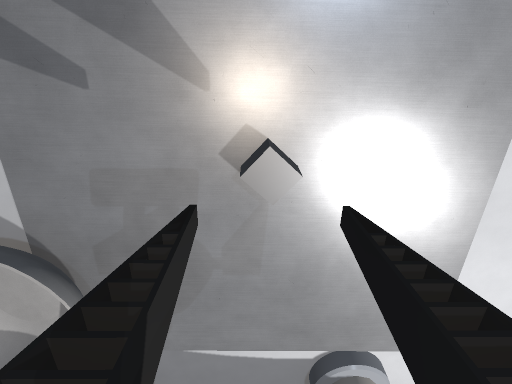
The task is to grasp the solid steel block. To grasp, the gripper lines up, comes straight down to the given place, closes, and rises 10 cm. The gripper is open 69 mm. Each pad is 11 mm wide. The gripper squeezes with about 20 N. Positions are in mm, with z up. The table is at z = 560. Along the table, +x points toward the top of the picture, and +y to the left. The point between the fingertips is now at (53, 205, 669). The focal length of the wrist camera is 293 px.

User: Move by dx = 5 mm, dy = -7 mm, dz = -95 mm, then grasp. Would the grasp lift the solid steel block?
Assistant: No

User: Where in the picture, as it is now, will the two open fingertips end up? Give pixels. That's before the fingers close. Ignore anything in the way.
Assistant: (227, 150) and (316, 151)
